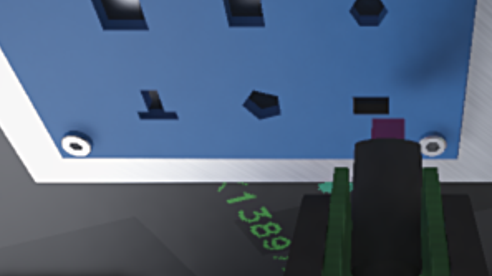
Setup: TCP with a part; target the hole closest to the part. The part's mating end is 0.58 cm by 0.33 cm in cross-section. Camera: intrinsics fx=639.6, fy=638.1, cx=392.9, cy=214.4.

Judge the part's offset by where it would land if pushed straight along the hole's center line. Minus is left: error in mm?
3.1 mm

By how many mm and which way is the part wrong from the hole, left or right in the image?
3.1 mm right

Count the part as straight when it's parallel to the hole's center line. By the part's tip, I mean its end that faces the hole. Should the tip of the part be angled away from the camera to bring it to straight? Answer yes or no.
yes

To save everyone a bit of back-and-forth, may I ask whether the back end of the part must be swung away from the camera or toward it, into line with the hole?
Toward

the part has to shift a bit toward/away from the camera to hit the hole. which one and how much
away, 1.4 mm

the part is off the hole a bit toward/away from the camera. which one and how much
toward, 1.4 mm
